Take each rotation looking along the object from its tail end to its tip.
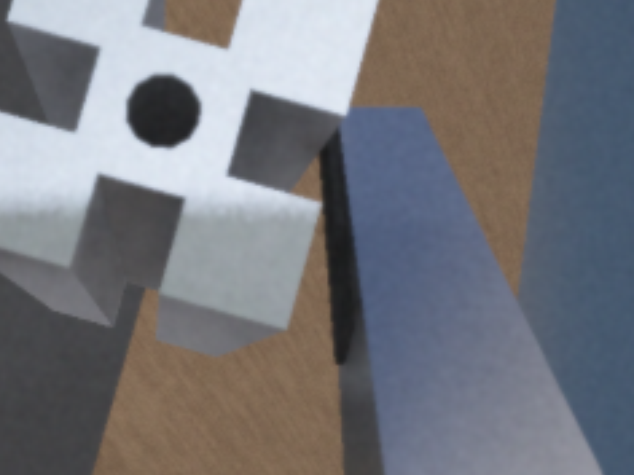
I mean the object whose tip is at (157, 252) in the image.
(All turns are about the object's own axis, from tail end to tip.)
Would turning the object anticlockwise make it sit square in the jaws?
yes
